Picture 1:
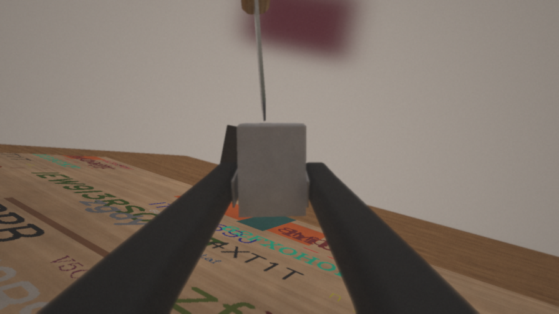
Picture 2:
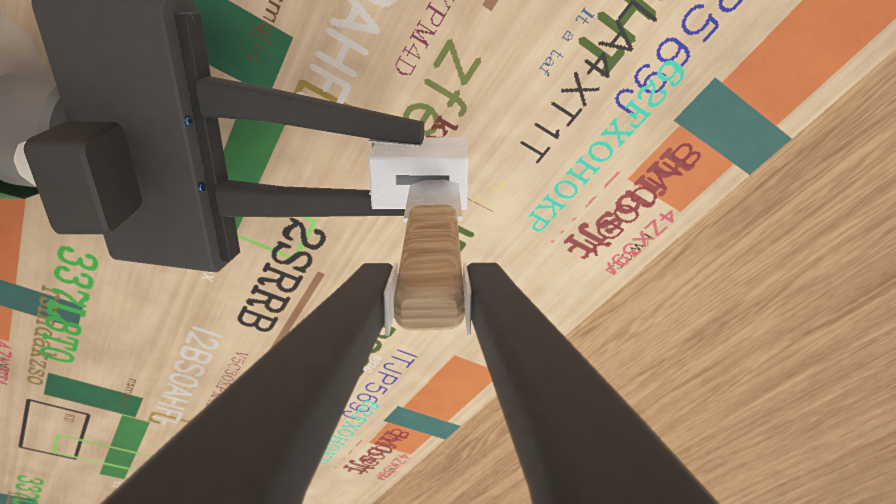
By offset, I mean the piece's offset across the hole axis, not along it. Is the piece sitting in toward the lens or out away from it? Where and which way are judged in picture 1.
out
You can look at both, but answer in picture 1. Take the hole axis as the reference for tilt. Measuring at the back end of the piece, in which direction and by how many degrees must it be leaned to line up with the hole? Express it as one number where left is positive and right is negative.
-4°
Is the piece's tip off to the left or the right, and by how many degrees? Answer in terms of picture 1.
The right, 4°
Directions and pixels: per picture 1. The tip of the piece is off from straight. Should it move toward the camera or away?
away
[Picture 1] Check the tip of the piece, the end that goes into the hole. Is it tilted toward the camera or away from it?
Toward the camera
